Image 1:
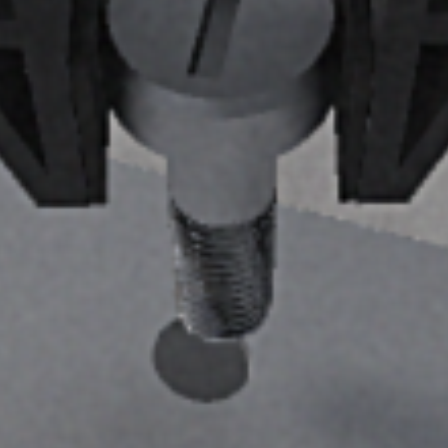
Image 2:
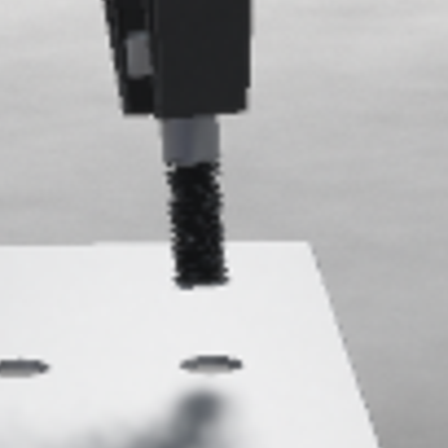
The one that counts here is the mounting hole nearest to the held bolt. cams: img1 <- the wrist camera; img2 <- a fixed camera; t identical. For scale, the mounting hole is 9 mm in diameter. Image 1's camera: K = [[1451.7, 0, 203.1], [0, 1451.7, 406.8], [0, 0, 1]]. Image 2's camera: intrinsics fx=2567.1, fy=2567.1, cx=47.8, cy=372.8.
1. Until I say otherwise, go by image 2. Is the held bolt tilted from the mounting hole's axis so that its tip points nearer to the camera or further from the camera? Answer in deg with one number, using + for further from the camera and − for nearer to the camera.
-9.0

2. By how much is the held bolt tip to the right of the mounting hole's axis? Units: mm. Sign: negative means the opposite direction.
-1

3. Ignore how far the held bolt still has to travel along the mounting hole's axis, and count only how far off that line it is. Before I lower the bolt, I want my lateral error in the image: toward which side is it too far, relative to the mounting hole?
The left.

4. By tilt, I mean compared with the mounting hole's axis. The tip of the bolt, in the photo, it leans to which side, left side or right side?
right
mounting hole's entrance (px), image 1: (202, 357)
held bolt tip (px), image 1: (223, 302)
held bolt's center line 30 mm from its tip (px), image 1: (221, 58)
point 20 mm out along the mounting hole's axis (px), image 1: (242, 227)
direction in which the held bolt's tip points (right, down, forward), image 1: [0.02, 0.45, 0.89]
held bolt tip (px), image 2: (201, 285)
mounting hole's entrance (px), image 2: (211, 364)
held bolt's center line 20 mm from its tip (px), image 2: (190, 137)
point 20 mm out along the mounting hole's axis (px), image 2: (211, 222)
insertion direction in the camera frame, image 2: [0.02, 0.96, 0.29]
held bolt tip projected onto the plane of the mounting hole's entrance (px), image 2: (202, 365)
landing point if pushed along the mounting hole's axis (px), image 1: (202, 371)

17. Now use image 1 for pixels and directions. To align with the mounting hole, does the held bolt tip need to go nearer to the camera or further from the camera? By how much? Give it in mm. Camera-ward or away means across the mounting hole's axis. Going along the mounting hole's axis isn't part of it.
further, 1 mm

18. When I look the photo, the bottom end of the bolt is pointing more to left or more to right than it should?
right

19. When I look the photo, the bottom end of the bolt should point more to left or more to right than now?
left
